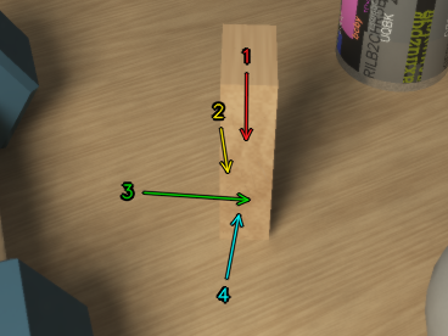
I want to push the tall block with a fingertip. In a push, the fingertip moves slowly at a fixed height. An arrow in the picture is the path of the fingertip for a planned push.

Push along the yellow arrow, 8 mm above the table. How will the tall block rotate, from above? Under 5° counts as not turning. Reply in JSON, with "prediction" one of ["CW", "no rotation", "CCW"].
{"prediction": "CCW"}
